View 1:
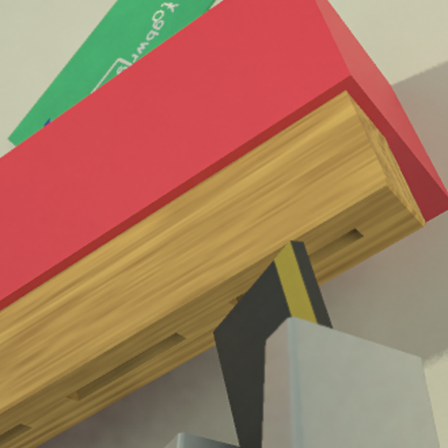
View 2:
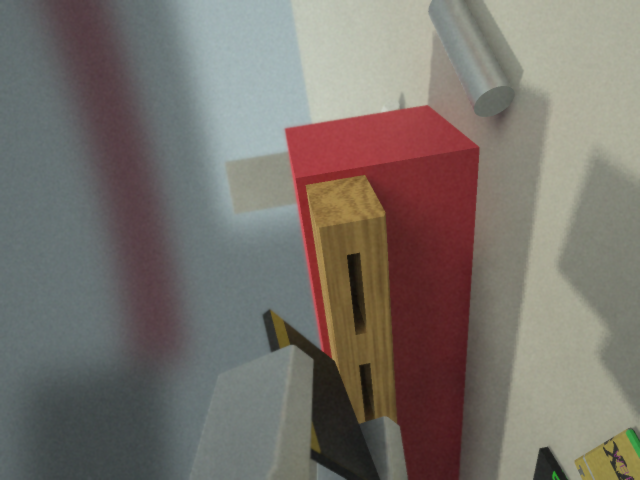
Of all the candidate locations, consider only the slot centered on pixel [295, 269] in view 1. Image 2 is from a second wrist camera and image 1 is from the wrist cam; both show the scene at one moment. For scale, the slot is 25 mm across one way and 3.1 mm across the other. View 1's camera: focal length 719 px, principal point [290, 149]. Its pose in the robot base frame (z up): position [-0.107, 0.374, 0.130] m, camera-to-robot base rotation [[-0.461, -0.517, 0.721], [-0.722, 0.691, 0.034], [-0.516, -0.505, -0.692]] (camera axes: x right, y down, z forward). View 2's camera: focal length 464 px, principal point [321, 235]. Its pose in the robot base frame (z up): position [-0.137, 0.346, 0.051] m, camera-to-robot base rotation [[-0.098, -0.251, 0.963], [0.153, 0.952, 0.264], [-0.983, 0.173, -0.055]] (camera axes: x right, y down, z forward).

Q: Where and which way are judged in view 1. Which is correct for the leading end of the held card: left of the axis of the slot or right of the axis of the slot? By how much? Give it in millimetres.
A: Left, 6.6 mm
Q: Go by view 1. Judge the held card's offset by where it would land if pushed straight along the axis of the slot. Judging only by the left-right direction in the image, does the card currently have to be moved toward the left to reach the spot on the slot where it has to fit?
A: No
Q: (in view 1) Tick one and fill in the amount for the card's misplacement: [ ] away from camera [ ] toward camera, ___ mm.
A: Toward camera, 13.7 mm
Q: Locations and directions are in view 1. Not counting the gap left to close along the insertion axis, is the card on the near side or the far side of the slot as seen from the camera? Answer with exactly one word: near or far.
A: near
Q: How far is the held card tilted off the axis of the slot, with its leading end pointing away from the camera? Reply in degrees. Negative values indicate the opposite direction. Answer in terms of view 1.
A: -7
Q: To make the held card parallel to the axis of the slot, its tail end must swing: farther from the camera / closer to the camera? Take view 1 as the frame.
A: Closer
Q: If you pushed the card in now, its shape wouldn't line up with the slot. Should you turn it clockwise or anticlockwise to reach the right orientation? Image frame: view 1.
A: Turn it clockwise.
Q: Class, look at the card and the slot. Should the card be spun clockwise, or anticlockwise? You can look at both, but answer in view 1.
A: clockwise
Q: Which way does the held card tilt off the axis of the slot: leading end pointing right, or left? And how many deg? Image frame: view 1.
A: Left, 1 deg
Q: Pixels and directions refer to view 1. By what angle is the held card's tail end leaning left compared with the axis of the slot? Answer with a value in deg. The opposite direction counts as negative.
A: -1
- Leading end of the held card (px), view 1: [254, 288]
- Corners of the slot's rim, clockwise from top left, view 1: [228, 302], [355, 228], [364, 236], [238, 308]
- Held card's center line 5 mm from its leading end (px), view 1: [263, 320]
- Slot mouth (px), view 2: [357, 296]
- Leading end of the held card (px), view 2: [300, 338]
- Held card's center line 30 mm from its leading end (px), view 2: [339, 461]
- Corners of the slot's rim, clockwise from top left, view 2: [346, 254], [360, 252], [367, 332], [355, 335]
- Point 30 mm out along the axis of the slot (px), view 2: [390, 395]
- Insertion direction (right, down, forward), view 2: [-0.14, -0.51, 0.85]
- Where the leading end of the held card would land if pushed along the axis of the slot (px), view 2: [296, 308]
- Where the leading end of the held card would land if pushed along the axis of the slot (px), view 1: [240, 231]
